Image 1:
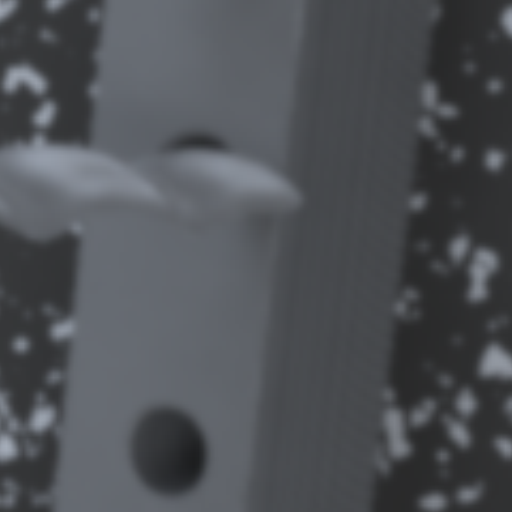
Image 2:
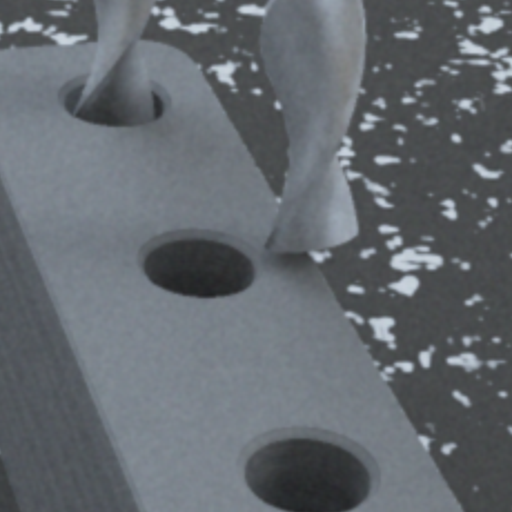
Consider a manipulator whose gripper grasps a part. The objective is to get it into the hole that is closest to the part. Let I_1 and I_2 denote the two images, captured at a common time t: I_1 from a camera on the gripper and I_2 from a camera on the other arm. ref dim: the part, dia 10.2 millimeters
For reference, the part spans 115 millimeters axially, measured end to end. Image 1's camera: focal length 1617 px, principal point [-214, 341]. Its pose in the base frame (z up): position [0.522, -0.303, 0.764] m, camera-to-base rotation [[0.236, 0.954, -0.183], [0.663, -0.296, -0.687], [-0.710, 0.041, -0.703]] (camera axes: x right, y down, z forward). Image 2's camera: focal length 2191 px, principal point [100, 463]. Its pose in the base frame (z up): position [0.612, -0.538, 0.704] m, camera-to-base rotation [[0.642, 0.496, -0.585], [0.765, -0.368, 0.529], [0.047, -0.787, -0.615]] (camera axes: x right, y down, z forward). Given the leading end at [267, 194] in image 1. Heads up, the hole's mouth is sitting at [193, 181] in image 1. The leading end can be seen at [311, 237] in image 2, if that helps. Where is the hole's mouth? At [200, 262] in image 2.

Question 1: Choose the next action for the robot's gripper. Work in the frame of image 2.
Swing the part's tail end 6° right and 4° away from the camera, pivoting on its leading end. Shift the part 11.1 mm left and 3.4 mm towards the camera. Then slide it straight in.
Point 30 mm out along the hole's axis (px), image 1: [53, 174]
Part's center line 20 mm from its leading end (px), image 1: [160, 193]
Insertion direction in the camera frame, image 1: [0.71, -0.04, 0.70]
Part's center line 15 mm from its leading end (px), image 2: [311, 113]
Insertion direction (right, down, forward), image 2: [-0.05, 0.79, 0.62]
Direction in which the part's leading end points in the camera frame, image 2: [0.06, 0.75, 0.66]
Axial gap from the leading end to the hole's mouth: 2.2 mm
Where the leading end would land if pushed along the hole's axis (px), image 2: [308, 255]
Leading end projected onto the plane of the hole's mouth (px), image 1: [276, 195]
